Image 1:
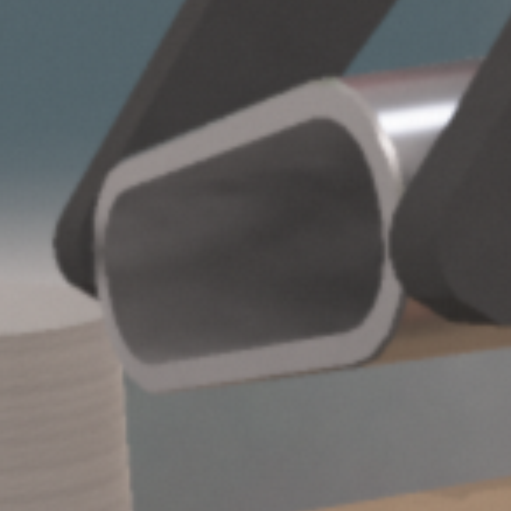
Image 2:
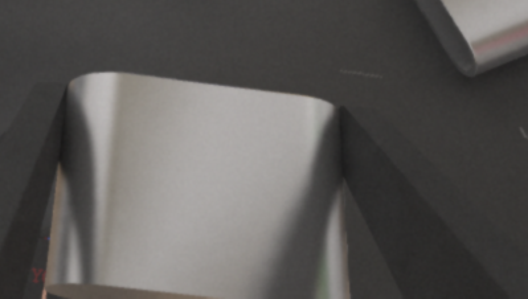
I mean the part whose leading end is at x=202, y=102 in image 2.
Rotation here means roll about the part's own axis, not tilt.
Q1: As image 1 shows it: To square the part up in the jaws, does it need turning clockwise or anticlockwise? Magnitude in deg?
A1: 7° clockwise
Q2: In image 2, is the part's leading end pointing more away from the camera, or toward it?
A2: away
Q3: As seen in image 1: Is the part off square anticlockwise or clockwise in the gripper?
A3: anticlockwise
